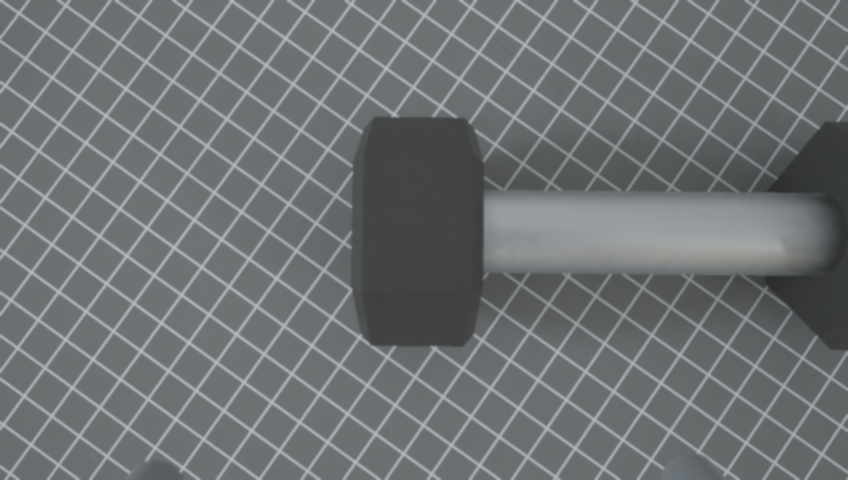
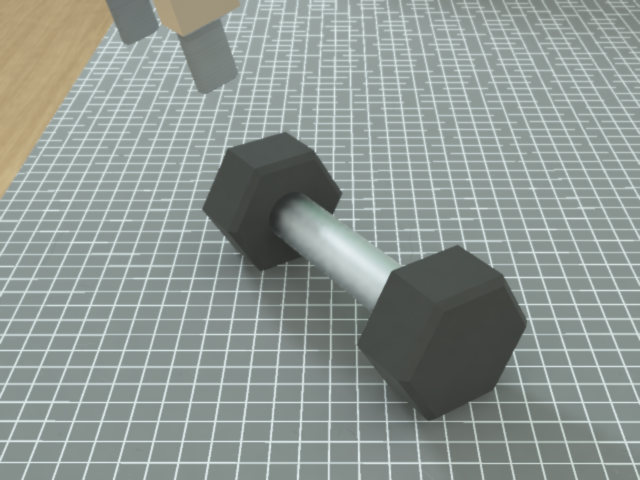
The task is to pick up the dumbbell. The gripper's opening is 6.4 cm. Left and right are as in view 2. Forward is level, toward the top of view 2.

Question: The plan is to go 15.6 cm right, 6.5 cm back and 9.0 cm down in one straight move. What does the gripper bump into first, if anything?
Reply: The dumbbell
